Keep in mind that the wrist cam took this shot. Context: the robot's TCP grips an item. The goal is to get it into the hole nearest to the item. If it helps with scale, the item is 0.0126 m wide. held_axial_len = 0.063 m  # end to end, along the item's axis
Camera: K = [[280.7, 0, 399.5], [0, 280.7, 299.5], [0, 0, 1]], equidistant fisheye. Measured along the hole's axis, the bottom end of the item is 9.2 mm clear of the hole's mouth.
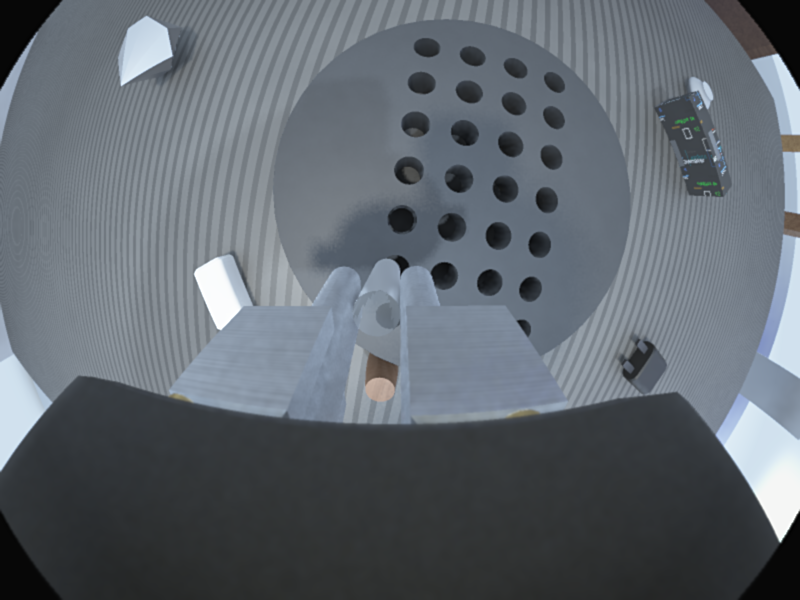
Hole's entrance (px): x=395, y=269
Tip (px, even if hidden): x=386, y=271
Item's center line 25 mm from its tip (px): x=383, y=282
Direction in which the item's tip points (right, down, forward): [0.00, -0.28, 0.96]
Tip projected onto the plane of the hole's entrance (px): x=387, y=268

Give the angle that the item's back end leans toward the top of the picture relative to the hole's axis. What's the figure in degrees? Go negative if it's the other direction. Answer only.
0.0
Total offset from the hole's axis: 4.1 mm
